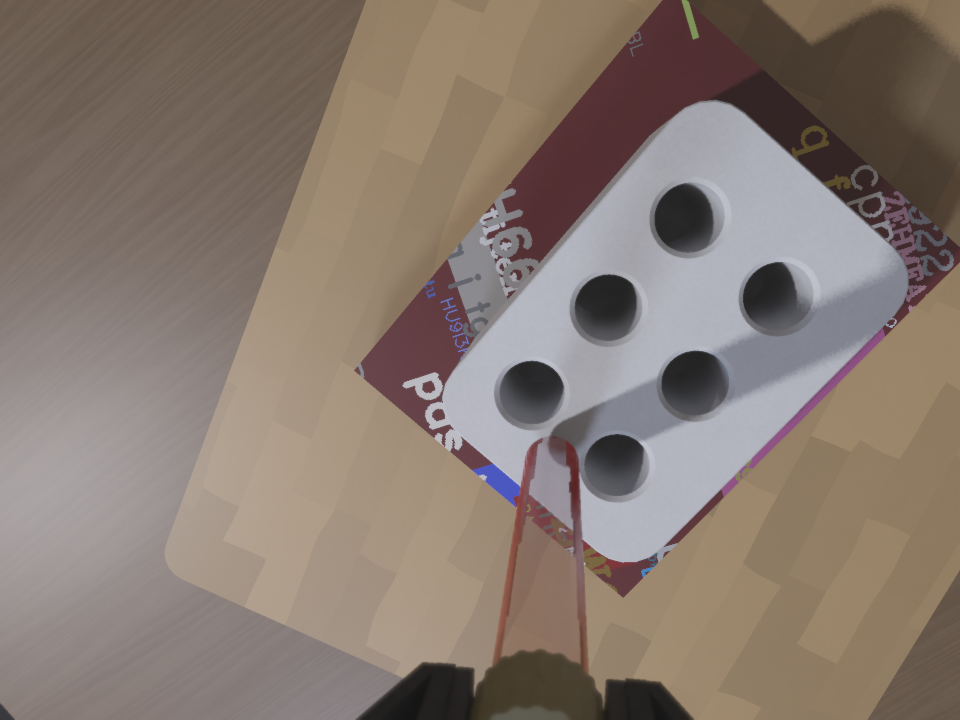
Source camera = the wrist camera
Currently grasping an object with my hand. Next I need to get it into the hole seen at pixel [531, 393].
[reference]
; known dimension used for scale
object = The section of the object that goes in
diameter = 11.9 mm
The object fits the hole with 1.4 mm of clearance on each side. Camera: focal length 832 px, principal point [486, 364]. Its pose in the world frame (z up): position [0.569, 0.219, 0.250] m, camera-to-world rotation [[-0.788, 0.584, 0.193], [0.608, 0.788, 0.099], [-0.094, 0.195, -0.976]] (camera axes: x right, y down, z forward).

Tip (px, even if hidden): [551, 460]
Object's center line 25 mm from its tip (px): [549, 501]
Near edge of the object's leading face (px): [554, 437]
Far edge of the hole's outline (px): [528, 425]
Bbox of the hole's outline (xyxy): [499, 361, 564, 425]
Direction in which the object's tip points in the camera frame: [0.09, -0.19, 0.98]
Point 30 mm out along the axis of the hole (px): [525, 430]

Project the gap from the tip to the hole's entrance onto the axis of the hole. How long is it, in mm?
Hard to tell from nearly end-on: roughly 0 to 10 mm. A look from the side would help.
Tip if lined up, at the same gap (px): [530, 399]
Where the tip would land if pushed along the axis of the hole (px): [552, 453]

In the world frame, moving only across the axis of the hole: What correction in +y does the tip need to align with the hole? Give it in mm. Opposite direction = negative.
-13.9

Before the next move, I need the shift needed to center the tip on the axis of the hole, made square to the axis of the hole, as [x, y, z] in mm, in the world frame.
[-4.7, -13.9, 0.0]

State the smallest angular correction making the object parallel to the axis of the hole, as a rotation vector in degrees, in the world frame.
[0, 0, 0]

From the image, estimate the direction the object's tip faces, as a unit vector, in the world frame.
[0.00, 0.00, -1.00]

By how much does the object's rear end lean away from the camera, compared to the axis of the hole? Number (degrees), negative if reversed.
0

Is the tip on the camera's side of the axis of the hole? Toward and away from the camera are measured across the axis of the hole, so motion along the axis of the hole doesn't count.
No

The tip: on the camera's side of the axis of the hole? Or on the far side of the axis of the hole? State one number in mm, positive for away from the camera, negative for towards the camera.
+13.4
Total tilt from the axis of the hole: 0°
